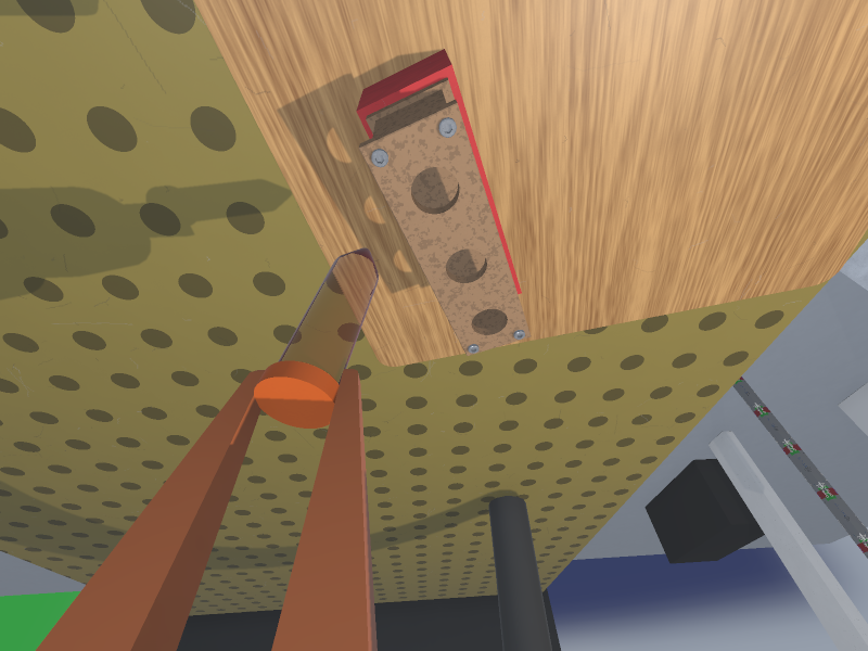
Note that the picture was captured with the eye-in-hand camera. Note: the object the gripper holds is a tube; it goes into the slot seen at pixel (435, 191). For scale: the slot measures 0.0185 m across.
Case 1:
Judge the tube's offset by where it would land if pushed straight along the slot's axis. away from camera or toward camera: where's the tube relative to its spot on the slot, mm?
away from camera, 25.8 mm
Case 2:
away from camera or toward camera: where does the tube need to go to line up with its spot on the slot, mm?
toward camera, 25.8 mm
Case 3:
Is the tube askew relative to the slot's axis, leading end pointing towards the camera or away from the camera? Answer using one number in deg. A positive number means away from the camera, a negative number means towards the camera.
2
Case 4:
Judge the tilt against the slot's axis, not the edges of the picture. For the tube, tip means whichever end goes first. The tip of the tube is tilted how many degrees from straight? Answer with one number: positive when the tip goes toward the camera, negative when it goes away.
-2°
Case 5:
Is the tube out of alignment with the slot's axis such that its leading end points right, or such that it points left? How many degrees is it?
Right, 9°
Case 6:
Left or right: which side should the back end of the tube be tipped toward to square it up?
Right
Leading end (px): (365, 252)
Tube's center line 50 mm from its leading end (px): (328, 333)
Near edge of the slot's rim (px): (437, 167)
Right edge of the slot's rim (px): (459, 192)
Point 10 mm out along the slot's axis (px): (436, 203)
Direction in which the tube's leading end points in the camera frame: [0.10, -0.65, 0.75]
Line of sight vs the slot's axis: 24°
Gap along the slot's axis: 3.8 mm
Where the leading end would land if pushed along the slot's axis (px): (365, 247)
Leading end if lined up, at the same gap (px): (435, 196)
